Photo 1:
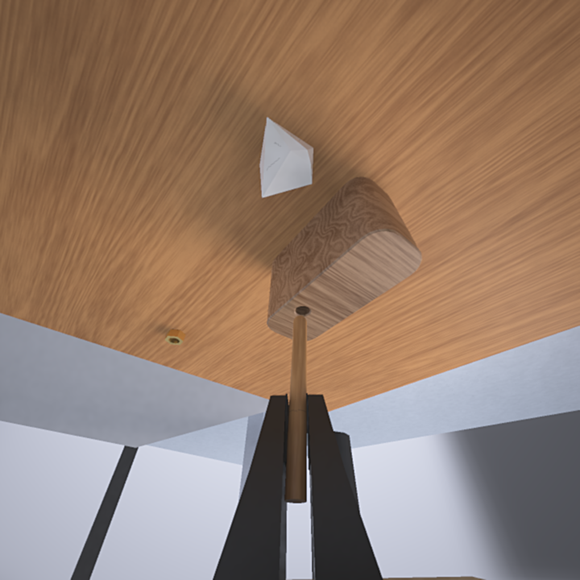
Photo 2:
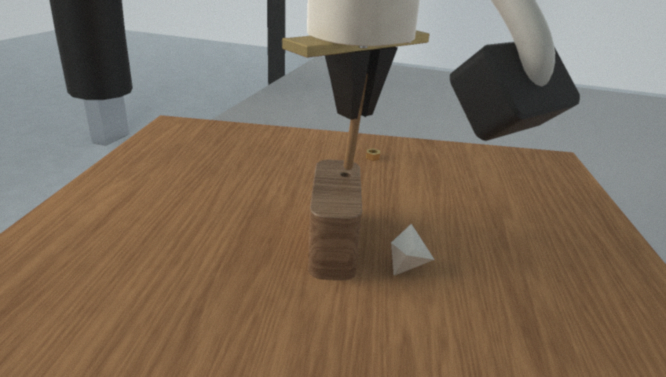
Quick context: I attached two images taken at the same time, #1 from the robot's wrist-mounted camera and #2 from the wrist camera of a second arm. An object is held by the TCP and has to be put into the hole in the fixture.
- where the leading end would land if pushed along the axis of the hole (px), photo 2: (347,174)

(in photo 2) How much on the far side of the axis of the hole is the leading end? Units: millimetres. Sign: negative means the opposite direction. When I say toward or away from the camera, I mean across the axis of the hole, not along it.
0.8
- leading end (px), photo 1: (300,317)

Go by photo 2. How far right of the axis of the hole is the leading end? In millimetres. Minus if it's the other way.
0.9

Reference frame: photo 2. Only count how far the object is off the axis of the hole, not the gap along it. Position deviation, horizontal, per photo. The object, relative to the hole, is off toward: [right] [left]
Right
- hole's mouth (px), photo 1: (302,311)
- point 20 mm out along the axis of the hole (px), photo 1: (303,348)
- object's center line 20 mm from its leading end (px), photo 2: (351,142)
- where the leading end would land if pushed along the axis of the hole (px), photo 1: (300,311)
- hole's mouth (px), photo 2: (345,174)
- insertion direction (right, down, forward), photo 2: [-0.05, 0.88, 0.47]

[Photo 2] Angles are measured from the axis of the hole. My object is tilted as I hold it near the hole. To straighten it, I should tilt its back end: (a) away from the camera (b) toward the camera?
a

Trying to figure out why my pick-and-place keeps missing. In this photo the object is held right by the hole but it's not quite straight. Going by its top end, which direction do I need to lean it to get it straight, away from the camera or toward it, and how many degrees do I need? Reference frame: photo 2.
Away from the camera, 2°
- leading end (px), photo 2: (347,169)
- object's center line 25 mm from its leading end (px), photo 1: (299,364)
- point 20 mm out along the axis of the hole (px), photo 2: (347,146)
